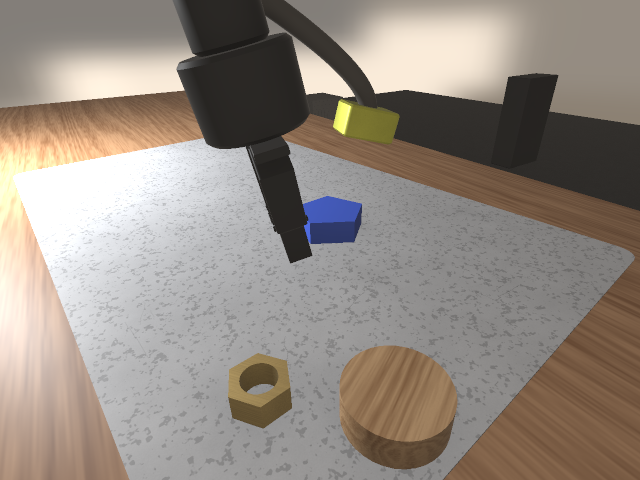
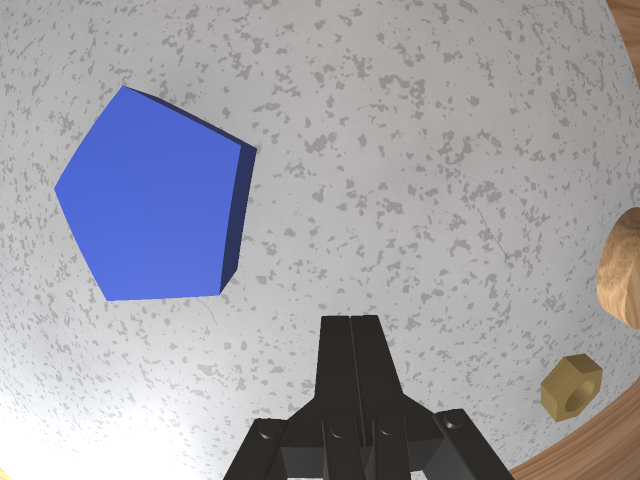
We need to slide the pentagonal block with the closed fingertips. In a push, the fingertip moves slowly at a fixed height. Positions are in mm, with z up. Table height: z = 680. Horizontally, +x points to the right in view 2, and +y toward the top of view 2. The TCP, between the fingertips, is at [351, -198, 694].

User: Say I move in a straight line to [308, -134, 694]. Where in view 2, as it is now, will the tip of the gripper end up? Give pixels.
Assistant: [202, 134]

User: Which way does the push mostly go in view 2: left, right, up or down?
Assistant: up

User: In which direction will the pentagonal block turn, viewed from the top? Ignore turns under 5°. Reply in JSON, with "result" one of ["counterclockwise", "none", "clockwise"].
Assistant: {"result": "counterclockwise"}
